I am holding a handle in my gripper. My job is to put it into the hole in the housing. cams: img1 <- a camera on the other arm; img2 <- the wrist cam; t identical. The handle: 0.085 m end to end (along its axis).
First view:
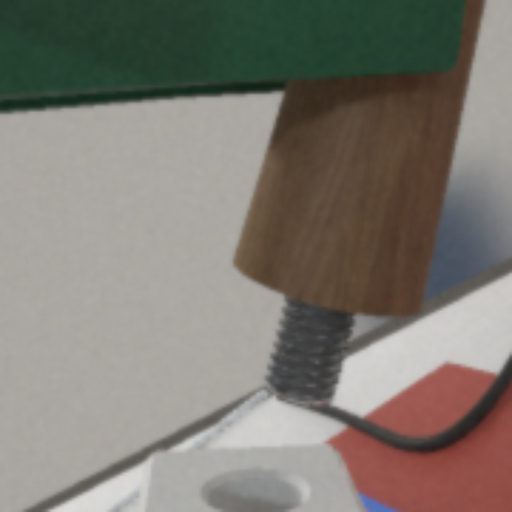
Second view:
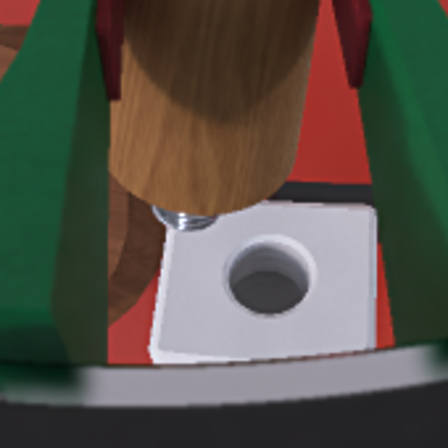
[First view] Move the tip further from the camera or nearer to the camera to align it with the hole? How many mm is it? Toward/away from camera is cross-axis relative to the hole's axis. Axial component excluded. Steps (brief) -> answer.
The first view: tip at (298, 390), hole at (255, 490)
The second view: tip at (186, 205), hole at (269, 275)
Let g be the gap along the axis, d the offset away from the first view's camera, and s the offset to the right in the first view
s ≈ 5.8 mm
In the first view it looks 12.7 mm out along the axis: 0.91 g + 0.41 d - 0.01 s = 12.7
In the second view it looks -12.4 mm across the axis (right is positive): -1.0 d + 0.04 s = -12.4
Solving: g = 8.3 mm, d = 12.6 mm
=> Nearer, 12.6 mm
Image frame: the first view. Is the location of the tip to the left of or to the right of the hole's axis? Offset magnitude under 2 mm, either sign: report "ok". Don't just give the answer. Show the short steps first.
Tip at (298, 390), hole at (255, 490)
Gap along the axis ≈ 8.3 mm
Pushed straight in, it lands at (299, 450)
Its miss has a component of 45.4 px to the right
Scale that way ≈ 7.85 px/mm
Offset = 45.4 / 7.85 = 5.8 mm
=> Right
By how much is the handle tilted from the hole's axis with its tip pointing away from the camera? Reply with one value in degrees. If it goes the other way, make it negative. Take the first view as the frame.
+5
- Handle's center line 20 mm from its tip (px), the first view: (335, 248)
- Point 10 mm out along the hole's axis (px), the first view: (253, 410)
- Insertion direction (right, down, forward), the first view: [0.03, 0.99, 0.13]
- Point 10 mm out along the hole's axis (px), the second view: (272, 253)
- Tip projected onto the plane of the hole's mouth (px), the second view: (189, 226)
